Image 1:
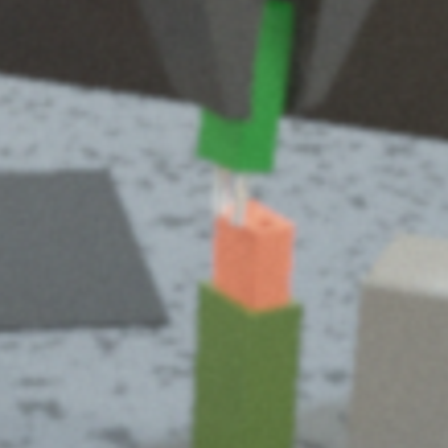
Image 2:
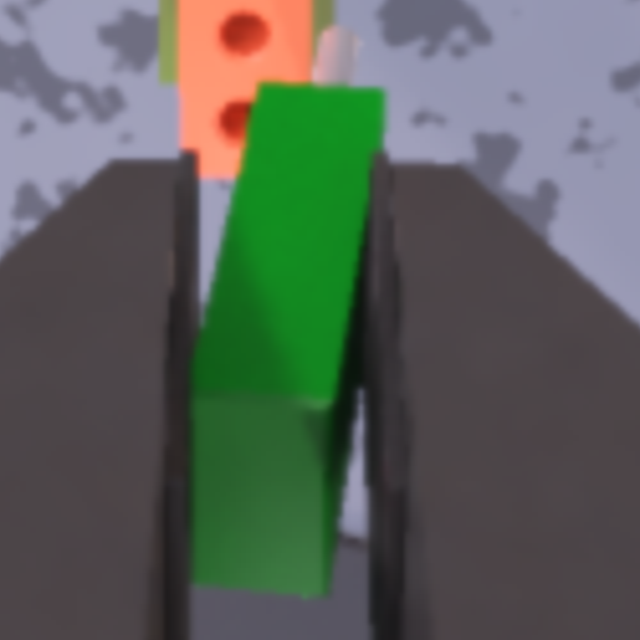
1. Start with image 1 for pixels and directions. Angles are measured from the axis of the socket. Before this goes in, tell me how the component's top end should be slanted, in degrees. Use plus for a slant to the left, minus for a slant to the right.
+4°
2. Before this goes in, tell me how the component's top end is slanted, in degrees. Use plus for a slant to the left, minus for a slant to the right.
-4°
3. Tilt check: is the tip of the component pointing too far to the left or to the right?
left
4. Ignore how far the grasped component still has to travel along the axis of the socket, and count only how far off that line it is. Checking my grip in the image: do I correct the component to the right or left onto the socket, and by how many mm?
Right, 3.9 mm
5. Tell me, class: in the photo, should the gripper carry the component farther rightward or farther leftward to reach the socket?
It should carry it farther rightward.
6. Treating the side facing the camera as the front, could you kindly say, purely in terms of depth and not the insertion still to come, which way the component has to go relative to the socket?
Toward the back
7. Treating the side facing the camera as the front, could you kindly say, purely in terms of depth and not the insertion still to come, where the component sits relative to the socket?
In front of it
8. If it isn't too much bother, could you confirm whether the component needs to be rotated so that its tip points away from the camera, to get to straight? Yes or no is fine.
Yes
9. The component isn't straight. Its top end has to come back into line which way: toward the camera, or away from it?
toward
